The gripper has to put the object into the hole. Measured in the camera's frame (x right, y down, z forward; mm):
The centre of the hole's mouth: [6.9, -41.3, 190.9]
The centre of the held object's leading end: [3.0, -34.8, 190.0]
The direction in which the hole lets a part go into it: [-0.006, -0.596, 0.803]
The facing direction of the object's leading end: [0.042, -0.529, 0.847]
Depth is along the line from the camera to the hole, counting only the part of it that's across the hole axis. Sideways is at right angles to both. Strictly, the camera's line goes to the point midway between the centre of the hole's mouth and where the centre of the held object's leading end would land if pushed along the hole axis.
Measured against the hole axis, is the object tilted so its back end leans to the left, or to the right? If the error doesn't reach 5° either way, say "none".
none
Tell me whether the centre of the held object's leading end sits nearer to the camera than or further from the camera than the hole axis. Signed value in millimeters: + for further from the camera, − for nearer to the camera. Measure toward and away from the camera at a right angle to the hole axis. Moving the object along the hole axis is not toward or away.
4.4
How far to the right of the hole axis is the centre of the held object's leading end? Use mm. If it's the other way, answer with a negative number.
-4.2
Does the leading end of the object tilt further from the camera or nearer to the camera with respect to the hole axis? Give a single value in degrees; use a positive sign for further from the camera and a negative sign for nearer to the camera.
5
